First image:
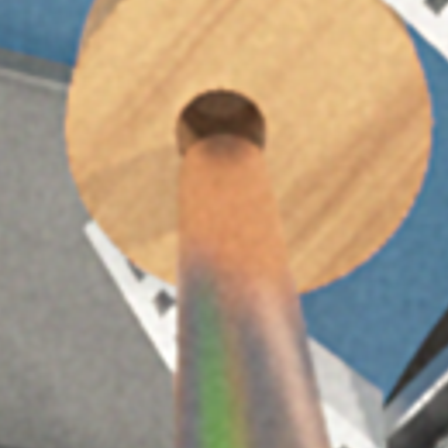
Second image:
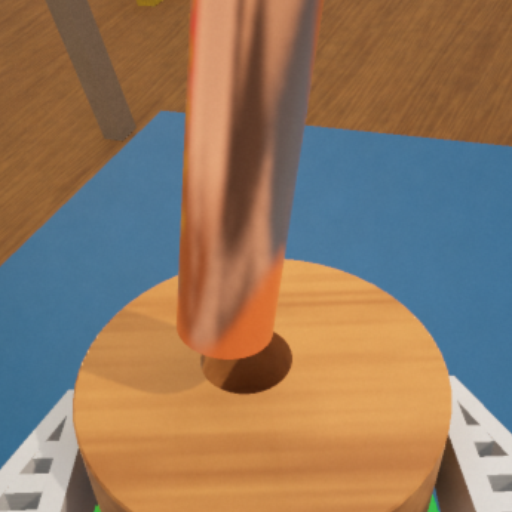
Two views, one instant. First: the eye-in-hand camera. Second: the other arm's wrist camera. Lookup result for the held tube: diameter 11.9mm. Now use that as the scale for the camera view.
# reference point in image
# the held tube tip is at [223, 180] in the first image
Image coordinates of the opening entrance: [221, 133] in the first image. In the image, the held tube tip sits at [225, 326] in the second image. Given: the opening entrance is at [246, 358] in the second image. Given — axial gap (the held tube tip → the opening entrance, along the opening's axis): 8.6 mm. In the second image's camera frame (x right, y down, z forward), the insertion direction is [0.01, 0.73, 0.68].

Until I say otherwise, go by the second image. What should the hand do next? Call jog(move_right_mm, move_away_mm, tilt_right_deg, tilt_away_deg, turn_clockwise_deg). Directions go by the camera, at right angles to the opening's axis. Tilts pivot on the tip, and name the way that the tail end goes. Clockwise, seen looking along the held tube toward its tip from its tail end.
jog(2.4, 2.2, -8, -5, 0)
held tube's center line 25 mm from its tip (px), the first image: [228, 227]
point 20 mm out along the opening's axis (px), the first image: [222, 189]
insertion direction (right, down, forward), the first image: [-0.04, -0.48, 0.88]
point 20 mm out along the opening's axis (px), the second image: [239, 240]
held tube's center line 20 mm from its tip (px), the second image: [239, 182]
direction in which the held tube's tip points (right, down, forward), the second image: [-0.11, 0.79, 0.61]
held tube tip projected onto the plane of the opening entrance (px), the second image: [228, 372]
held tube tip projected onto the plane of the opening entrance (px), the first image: [223, 156]
